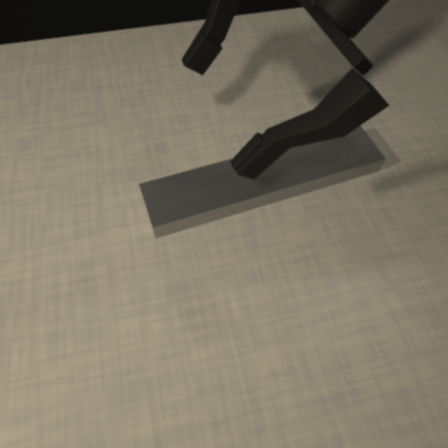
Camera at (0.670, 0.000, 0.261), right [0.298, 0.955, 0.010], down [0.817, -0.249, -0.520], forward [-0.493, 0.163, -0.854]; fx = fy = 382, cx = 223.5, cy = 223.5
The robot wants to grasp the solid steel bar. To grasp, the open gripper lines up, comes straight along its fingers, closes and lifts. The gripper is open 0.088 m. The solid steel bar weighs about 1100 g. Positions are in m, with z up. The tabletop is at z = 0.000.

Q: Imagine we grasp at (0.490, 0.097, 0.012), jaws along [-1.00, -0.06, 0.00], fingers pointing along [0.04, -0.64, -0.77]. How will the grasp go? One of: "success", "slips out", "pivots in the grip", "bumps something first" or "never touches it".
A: success
